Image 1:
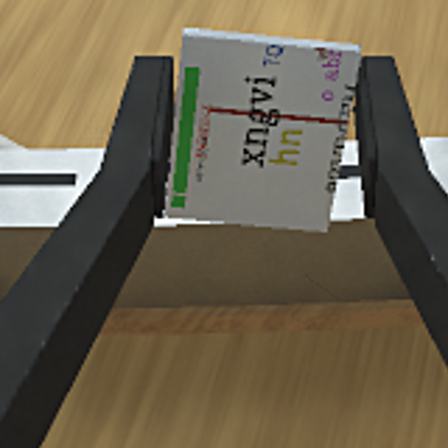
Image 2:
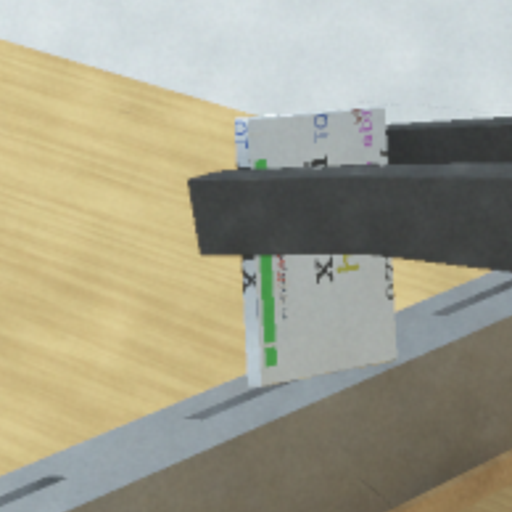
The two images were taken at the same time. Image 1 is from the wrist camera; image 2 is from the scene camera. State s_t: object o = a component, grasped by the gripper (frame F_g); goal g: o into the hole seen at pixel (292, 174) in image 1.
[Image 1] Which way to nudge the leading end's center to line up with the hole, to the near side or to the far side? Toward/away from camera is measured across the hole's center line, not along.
far side
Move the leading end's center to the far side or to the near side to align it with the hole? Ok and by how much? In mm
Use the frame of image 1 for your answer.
17.1 mm to the far side
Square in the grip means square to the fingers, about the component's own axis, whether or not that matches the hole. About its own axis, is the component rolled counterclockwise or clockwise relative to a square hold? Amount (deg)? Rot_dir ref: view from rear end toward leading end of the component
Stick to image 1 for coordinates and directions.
0°
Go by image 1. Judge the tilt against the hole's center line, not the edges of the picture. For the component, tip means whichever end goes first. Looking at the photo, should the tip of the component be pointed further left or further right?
It should be pointed further right.
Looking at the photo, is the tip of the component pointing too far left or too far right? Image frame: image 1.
It's pointing too far left.
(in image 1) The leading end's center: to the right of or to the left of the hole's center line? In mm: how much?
7.4 mm left
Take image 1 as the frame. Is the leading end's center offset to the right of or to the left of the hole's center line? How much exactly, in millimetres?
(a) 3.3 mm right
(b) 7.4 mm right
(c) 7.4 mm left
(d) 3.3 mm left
c
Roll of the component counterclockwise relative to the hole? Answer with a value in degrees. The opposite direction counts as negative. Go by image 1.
0
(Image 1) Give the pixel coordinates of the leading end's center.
(245,221)
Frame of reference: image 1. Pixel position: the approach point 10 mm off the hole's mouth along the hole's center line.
(290,123)
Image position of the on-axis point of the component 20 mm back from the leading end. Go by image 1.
(261,112)
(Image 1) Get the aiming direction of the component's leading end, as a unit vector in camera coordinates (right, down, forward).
[-0.12, 0.89, 0.43]
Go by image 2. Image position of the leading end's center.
(324,373)
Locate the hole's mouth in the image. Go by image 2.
(263,389)
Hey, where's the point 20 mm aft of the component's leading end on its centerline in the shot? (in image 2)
(316,210)
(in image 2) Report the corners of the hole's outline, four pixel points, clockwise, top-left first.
(182,418), (320,360), (339,361), (203,419)
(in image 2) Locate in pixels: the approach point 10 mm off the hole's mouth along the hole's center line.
(250,313)
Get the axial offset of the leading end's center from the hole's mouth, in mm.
4.9
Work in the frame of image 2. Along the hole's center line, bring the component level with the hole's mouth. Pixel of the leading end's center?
(330,411)
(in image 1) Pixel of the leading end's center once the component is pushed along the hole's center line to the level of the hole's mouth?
(247,246)
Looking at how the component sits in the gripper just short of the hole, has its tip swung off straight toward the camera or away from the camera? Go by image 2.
Its tip has swung 6° toward the camera.
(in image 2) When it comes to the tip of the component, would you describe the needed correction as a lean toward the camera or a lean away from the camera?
Away
